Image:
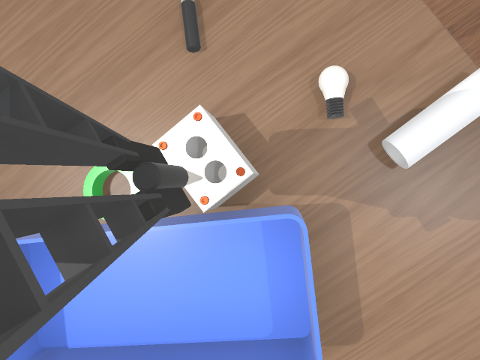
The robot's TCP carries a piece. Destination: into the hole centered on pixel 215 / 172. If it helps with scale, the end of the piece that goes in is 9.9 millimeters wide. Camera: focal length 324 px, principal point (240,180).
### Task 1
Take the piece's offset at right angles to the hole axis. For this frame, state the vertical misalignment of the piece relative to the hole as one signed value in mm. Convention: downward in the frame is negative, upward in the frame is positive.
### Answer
-4 mm
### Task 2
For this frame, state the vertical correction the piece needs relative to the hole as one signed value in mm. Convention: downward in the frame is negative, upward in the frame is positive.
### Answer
+4 mm
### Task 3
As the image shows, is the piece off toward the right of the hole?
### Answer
No
